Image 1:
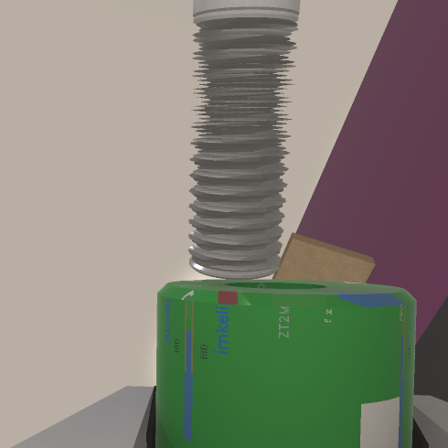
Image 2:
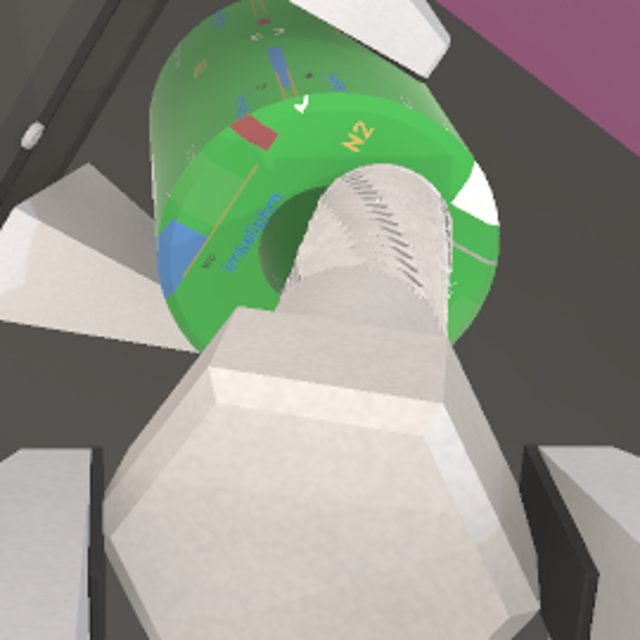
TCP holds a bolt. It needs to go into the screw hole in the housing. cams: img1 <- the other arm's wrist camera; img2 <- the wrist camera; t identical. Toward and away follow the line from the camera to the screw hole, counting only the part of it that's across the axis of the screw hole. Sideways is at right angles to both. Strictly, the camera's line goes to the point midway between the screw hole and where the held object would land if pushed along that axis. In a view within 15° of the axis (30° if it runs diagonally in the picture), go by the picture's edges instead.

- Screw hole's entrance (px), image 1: (274, 285)
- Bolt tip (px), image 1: (233, 265)
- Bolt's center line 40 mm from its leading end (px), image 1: (243, 65)
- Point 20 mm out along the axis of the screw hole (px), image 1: (276, 188)
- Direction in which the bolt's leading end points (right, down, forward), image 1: [0.00, 0.95, 0.32]
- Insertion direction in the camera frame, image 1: [-0.01, 1.00, 0.04]
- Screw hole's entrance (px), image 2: (328, 249)
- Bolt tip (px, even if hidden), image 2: (382, 226)
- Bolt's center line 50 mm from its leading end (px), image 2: (353, 354)
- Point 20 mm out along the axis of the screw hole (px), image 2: (349, 313)
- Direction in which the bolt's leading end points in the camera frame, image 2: [0.30, -0.24, 0.92]
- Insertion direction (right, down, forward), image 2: [0.05, -0.37, 0.93]
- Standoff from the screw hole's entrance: 3.8 mm
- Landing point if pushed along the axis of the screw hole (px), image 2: (378, 215)
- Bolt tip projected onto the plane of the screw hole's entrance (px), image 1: (233, 283)
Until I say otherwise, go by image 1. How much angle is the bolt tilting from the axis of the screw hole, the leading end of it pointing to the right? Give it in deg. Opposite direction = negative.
-2
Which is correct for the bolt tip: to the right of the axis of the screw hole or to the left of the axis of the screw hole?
Left
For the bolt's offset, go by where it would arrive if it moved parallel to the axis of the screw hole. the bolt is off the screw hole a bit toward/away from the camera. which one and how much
away, 2.5 mm
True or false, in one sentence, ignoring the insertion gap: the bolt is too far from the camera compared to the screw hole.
True, it is too far from the camera.
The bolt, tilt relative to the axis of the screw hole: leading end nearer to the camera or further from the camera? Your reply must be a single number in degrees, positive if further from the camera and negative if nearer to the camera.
16
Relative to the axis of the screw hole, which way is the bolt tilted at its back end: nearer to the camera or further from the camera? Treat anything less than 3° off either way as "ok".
Nearer
